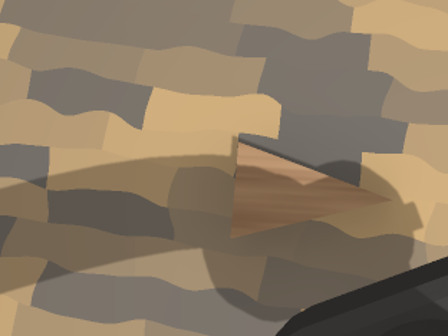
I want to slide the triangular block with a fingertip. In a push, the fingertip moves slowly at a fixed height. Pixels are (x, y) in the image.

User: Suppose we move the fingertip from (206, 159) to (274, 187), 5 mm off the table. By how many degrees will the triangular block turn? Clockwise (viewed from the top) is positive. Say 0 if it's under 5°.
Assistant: 0
